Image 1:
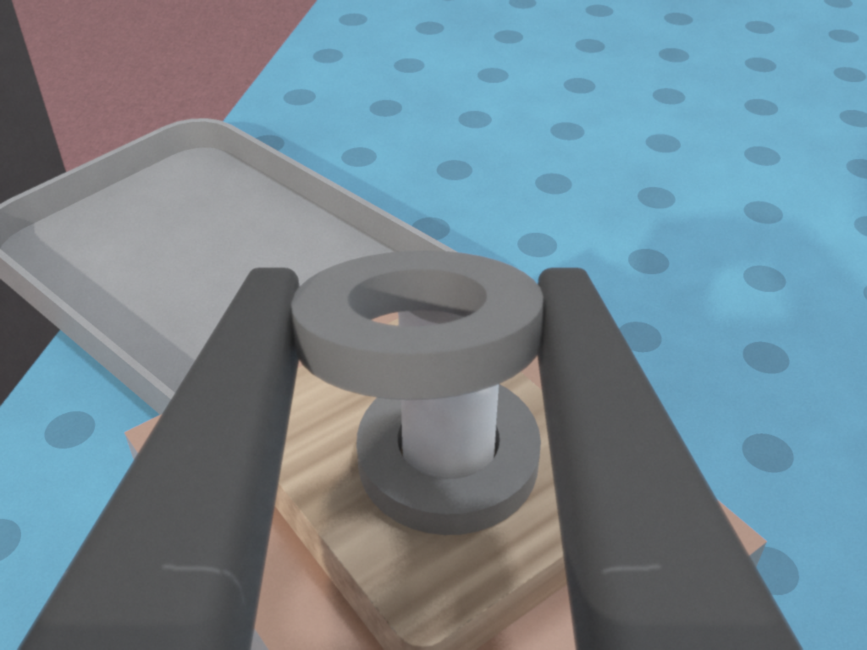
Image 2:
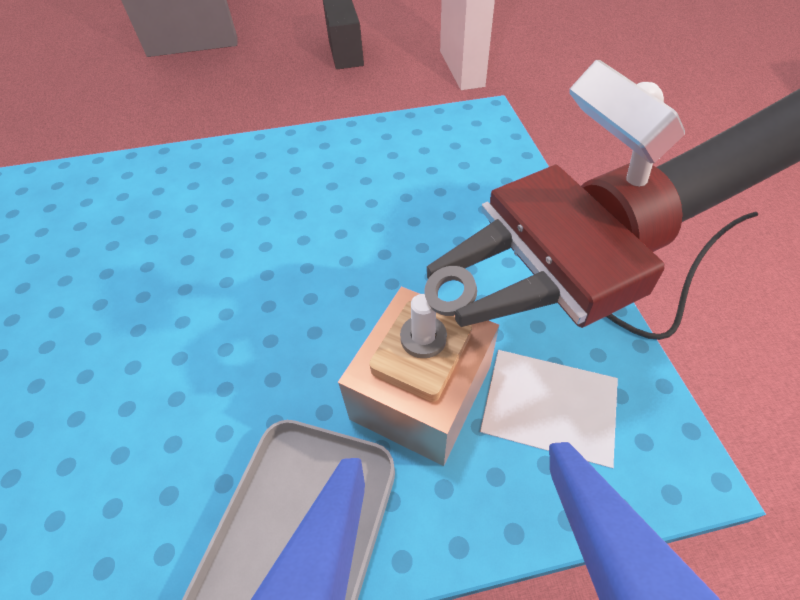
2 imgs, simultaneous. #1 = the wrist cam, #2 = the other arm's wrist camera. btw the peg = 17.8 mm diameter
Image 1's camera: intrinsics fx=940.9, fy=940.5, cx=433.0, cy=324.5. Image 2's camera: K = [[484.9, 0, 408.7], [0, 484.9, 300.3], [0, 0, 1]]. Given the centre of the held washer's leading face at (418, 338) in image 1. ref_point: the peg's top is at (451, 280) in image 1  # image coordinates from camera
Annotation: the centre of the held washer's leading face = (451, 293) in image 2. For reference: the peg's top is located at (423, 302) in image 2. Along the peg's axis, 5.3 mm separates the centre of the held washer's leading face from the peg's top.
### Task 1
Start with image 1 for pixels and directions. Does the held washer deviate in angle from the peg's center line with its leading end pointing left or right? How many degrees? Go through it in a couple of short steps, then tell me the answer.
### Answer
Leading end at (418, 338)
10 mm back along its center line: (416, 275)
If it were straight, that would be at (417, 286)
The difference has a component of 1.5 px left
At about 7.18 px/mm, that's 1.5 / 7.18 = 0.2 mm
Its tail end leans asin(0.2 / 10) = 1° that way, so its leading end points right
=> right, 1°

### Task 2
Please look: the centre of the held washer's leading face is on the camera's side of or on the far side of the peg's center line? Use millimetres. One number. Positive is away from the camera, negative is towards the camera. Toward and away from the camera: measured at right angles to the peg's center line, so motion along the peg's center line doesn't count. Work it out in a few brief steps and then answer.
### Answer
Image 1: leading end at (418, 338), peg at (451, 280)
Image 2: leading end at (451, 293), peg at (423, 302)
Let g be the gap along the axis, d the offset away from image 1's camera, and s the offset to the right in image 1
s ≈ -5.0 mm
In image 1 it looks -8.5 mm out along the axis: 0.76 g + 0.65 d + 0.01 s = -8.5
In image 2 it looks 19.5 mm across the axis (right is positive): -0.89 d - 0.45 s = 19.5
Solving: g = 5.5 mm, d = -19.4 mm
=> -19.4

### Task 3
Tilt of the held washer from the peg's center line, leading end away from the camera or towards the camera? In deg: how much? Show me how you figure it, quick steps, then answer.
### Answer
If it were straight, the held washer would be seen about 46° from end-on
It's seen about 63° from end-on
Its tail end leans 63 - 46 = 17° away from the camera, so its leading end points towards the camera
=> towards, 17°
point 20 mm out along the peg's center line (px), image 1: (452, 178)
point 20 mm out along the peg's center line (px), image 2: (423, 284)
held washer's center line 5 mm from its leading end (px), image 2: (450, 289)
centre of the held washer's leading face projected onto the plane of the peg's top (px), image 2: (451, 297)
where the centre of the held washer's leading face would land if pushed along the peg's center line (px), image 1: (418, 364)

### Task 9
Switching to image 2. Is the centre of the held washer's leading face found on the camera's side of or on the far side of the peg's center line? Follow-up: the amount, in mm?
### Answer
far side, 5.2 mm

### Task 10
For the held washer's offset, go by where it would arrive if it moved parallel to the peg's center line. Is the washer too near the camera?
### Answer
No
